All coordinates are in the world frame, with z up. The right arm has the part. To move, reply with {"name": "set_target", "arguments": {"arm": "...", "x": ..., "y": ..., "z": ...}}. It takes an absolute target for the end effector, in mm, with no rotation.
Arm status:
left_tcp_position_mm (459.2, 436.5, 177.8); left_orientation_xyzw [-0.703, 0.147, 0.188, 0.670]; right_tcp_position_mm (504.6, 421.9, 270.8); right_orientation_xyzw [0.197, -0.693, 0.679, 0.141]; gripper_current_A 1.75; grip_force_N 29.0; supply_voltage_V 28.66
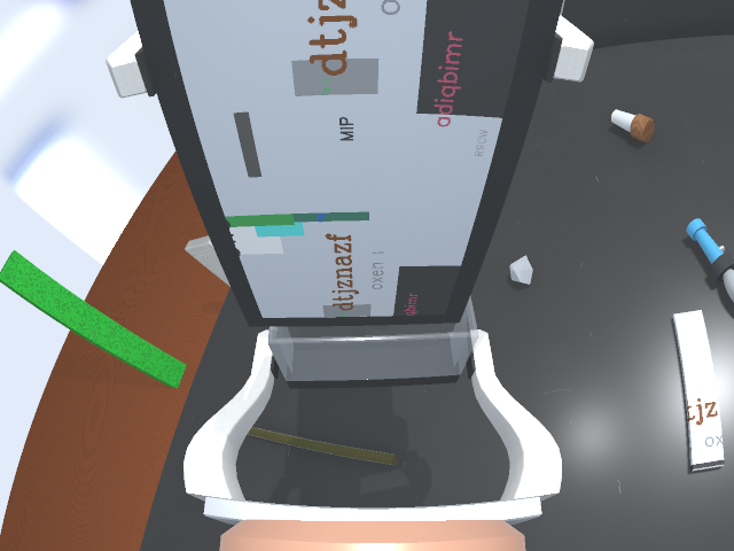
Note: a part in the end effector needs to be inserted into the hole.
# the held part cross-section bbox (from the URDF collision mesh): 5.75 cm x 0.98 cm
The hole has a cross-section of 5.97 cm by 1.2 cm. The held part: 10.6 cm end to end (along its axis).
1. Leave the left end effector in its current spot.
{"name": "set_target", "arguments": {"arm": "left", "x": 459.2, "y": 436.5, "z": 177.8}}
